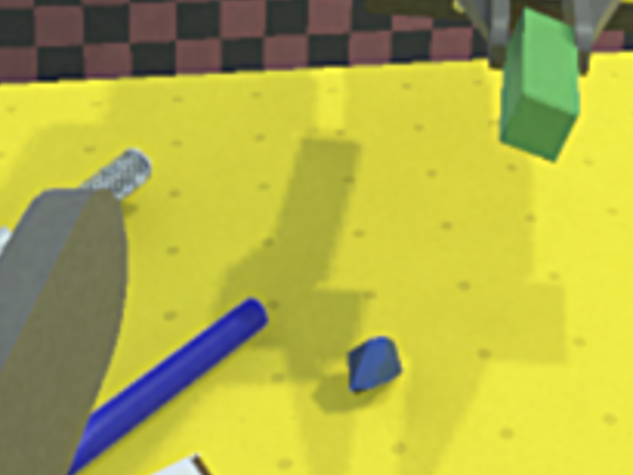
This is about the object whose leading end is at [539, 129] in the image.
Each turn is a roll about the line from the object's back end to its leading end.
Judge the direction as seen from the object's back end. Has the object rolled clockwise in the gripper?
No
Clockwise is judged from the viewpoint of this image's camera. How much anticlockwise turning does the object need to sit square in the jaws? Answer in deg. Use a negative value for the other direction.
18
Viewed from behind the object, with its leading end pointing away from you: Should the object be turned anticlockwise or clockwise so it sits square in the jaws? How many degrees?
18° clockwise
